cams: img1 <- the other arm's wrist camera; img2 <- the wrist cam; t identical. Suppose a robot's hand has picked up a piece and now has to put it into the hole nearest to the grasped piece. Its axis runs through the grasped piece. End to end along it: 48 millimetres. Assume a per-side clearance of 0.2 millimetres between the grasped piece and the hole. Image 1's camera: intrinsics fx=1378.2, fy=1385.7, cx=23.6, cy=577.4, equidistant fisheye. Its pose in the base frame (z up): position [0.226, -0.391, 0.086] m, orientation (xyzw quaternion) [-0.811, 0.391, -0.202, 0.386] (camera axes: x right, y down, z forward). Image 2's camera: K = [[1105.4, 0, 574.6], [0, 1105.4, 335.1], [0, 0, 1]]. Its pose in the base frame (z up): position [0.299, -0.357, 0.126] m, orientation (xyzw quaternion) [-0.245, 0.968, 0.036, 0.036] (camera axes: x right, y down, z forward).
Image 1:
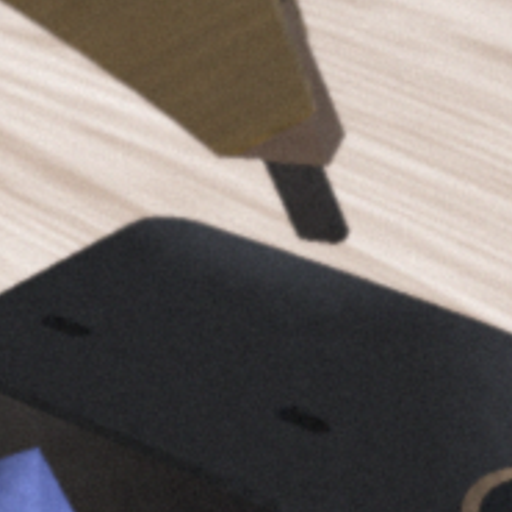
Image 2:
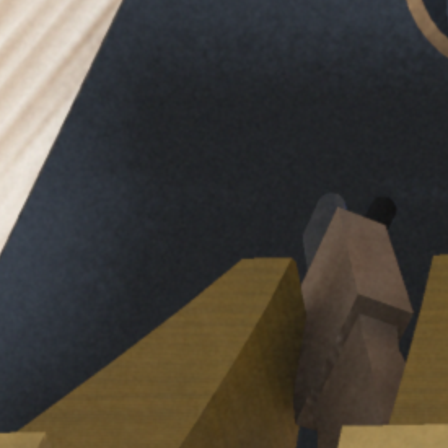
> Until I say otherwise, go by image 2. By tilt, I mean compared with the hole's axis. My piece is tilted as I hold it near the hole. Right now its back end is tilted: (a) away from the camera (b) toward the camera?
b

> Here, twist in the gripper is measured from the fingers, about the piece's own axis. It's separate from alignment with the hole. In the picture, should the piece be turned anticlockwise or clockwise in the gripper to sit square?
anticlockwise

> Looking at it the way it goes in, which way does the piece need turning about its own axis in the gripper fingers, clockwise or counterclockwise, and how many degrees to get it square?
30° counterclockwise

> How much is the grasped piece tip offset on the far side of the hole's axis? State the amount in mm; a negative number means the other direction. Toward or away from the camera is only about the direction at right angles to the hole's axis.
-1.1

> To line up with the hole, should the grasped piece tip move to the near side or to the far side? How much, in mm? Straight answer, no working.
Far side, 1.1 mm

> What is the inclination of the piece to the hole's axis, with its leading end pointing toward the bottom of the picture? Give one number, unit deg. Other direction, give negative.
-20
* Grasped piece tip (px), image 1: (323, 233)
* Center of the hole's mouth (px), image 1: (302, 418)
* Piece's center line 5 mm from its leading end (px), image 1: (305, 191)
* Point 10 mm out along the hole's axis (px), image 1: (318, 320)
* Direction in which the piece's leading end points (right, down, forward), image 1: [0.44, 0.50, 0.74]
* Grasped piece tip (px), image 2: (324, 220)
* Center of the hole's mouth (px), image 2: (375, 223)
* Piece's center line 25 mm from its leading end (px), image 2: (355, 376)
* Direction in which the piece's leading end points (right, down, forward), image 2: [-0.27, -0.46, 0.85]
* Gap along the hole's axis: 18.6 mm
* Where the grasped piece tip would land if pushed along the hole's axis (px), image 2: (385, 230)
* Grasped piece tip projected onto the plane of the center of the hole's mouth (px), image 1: (294, 422)

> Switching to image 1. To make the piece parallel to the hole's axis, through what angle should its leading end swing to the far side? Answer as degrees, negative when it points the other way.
-24

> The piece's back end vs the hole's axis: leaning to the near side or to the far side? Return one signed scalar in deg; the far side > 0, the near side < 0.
-24
